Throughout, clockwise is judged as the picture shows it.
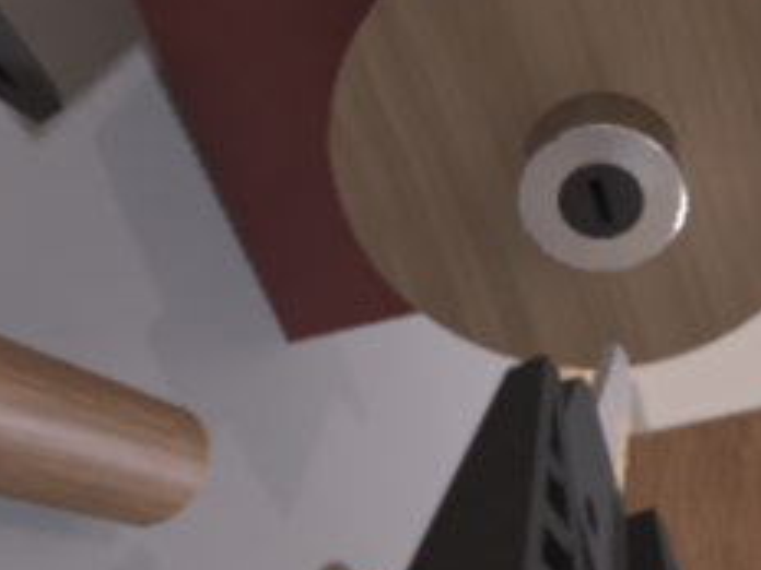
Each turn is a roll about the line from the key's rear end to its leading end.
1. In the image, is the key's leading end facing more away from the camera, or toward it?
away

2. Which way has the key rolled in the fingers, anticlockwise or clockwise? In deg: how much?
clockwise, 11°

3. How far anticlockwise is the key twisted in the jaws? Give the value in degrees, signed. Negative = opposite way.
-11
